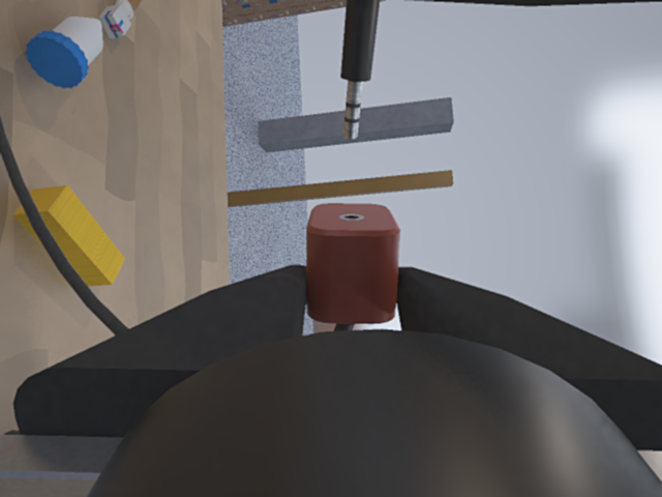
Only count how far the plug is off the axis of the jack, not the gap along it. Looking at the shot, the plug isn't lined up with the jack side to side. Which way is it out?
Left
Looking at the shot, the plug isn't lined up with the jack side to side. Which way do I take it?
Right
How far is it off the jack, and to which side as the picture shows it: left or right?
0.9 mm to the left
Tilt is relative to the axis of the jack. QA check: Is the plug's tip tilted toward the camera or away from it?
The tip is tilted 17° away from the camera.
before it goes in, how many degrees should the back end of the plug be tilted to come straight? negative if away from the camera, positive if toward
-17°
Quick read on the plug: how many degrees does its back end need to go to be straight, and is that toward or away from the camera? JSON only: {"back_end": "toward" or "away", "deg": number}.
{"back_end": "away", "deg": 17}
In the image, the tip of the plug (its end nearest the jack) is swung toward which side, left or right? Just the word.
left
